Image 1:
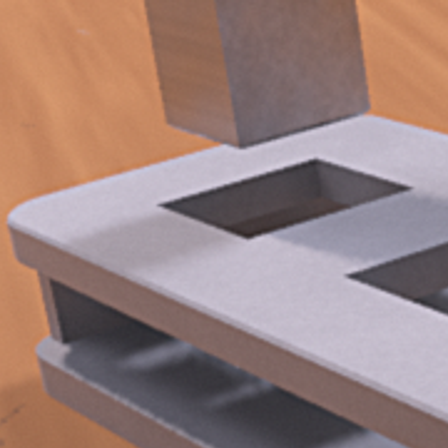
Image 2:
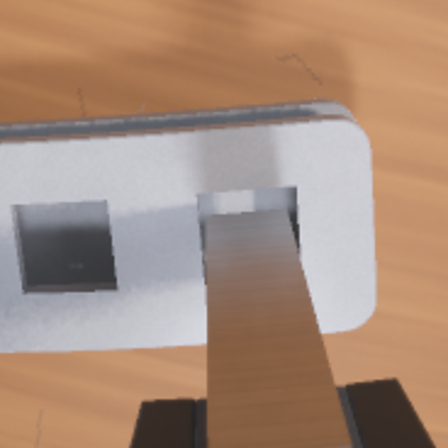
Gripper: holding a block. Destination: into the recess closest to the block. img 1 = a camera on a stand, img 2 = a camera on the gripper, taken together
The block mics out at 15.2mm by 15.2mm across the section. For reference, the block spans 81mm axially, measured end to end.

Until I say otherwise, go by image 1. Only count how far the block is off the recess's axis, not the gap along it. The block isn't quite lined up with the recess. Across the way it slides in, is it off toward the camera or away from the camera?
toward
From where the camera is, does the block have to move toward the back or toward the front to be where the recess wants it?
back
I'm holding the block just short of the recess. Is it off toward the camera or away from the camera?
It's off toward the camera.
